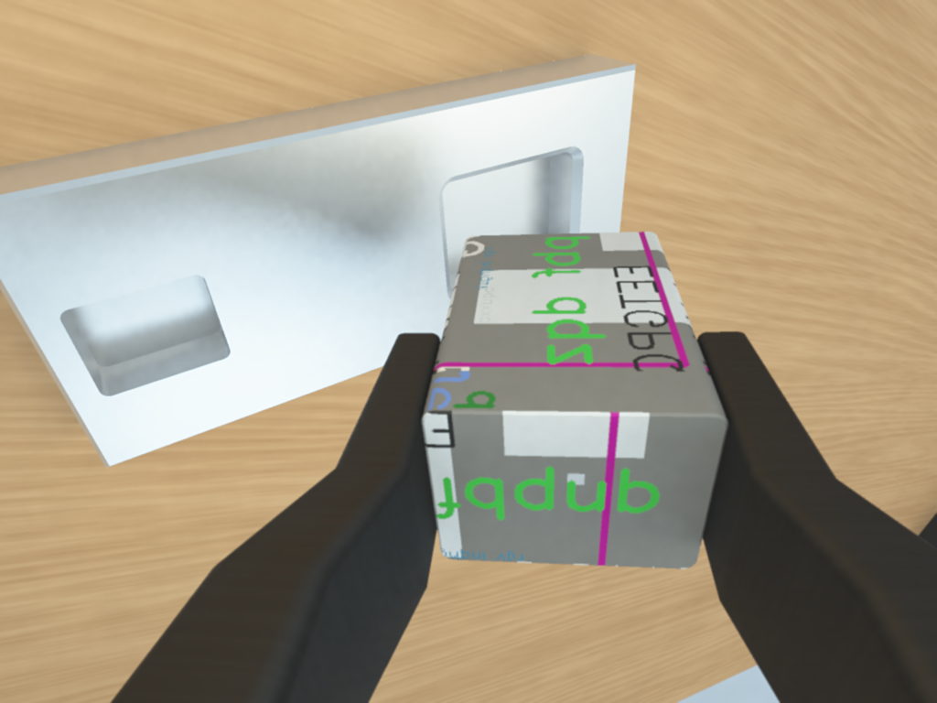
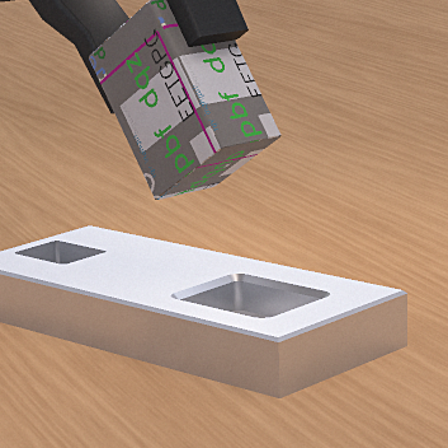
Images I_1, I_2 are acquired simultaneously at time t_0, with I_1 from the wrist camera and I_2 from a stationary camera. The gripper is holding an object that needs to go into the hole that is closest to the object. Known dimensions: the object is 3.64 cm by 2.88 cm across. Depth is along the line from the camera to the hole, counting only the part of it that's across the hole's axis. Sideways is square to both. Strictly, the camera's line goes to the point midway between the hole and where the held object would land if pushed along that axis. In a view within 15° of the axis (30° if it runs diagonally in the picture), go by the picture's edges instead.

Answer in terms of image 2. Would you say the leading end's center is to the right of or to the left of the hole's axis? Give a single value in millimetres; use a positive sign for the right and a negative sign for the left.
-8.9
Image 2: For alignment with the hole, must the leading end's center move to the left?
No
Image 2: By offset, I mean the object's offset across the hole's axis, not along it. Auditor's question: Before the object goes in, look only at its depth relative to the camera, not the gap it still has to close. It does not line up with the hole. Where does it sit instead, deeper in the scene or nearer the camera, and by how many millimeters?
Deeper in the scene, 11.7 mm
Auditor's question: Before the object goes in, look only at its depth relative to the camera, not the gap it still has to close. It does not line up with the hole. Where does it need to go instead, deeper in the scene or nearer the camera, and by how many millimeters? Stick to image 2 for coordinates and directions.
Nearer the camera, 11.7 mm
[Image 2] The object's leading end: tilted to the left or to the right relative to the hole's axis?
Right
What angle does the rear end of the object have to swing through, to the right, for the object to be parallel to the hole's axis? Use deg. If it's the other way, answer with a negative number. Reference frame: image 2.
23.3
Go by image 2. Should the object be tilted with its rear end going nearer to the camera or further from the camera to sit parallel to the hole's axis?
Nearer
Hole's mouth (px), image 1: (515, 226)
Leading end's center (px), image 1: (558, 299)
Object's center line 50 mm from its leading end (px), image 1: (567, 483)
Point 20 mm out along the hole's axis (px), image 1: (561, 256)
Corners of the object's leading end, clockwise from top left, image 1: (463, 235), (659, 230), (644, 357), (473, 357)
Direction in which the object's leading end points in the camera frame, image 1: [0.10, -0.57, 0.82]
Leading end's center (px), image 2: (218, 168)
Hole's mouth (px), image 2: (249, 294)
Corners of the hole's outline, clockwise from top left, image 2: (173, 295), (237, 274), (327, 293), (263, 317)
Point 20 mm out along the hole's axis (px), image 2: (248, 233)
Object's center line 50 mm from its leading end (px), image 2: (152, 31)
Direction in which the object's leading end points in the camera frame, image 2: [0.41, 0.90, -0.16]
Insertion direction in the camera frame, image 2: [0.05, 0.95, 0.31]
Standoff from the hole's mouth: 38.6 mm
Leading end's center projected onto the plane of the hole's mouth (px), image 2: (221, 285)
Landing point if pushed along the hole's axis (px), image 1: (466, 231)
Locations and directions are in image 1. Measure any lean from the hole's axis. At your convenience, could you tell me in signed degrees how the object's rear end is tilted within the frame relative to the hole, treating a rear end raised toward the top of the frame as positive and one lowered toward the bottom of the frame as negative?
-21.3°
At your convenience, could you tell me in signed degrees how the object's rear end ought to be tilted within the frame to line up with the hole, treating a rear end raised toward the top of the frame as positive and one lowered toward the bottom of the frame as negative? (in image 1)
+21.3°
